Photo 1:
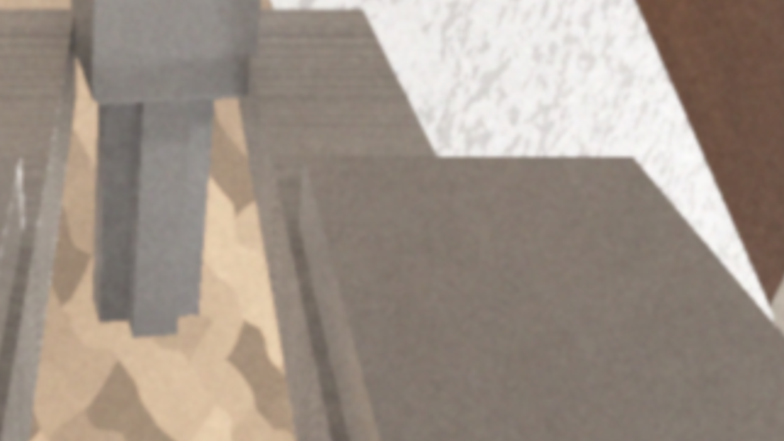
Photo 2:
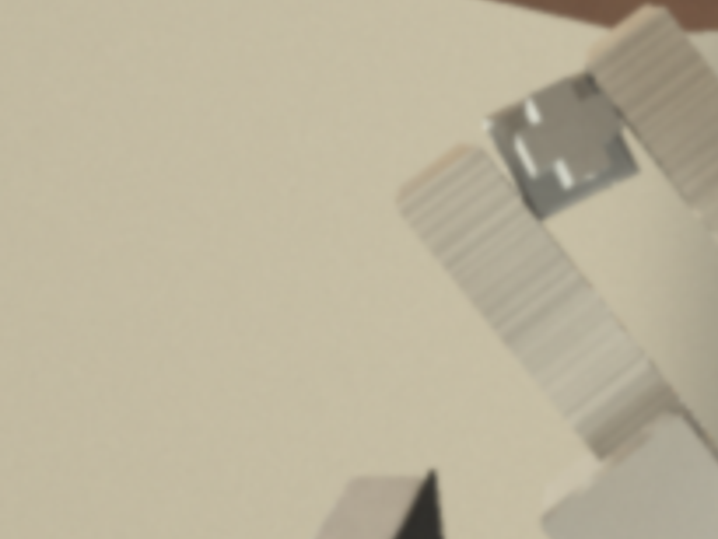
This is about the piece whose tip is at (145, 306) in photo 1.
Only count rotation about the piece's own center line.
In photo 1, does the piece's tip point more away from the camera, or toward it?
away
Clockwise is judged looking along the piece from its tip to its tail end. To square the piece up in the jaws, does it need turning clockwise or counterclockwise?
counterclockwise
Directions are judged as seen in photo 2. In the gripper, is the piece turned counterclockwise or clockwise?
clockwise
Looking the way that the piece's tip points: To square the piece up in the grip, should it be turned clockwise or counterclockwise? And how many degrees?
clockwise, 11.1 degrees
